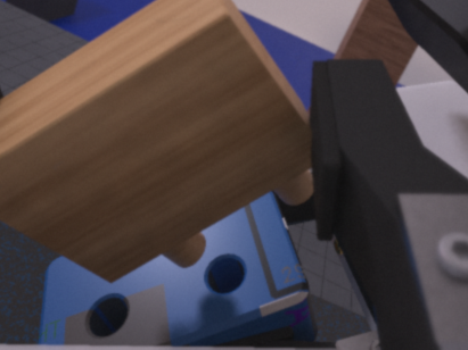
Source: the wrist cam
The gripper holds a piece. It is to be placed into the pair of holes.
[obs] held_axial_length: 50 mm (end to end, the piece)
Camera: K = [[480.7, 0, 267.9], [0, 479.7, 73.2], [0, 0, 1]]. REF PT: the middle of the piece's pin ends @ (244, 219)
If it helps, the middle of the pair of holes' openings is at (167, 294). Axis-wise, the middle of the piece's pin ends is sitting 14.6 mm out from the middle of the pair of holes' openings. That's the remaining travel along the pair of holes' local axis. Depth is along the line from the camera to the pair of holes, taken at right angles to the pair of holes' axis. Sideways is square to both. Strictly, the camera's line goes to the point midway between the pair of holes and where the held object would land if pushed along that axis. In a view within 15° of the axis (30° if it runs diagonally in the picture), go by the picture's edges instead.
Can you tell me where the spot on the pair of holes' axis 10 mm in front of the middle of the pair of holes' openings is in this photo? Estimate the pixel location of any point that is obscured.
(154, 271)

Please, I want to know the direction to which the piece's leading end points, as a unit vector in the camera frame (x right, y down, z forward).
[0.46, 0.64, 0.61]

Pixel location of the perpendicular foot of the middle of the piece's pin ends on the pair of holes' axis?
(147, 259)

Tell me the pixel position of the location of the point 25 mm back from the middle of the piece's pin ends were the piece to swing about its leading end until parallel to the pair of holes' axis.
(219, 140)

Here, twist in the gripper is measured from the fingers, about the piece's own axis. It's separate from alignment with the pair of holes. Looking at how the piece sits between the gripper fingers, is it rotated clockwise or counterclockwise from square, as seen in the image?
Counterclockwise

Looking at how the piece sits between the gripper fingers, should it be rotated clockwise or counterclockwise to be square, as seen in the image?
Clockwise

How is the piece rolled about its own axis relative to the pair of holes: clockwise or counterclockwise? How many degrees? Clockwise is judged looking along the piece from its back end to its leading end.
1 deg clockwise

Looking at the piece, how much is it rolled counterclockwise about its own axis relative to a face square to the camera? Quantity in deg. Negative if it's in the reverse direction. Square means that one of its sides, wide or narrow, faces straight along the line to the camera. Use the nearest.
-25

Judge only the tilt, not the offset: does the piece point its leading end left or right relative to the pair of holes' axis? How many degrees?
19 deg right

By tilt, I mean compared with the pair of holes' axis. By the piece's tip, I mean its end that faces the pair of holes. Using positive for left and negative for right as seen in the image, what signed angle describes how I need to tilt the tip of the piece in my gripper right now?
19°
